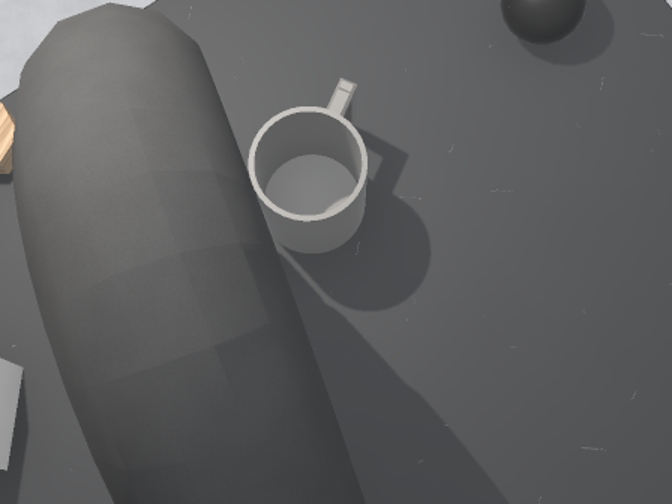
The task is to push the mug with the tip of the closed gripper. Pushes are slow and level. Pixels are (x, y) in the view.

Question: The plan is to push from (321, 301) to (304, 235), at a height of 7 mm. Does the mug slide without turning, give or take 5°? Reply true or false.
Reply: false
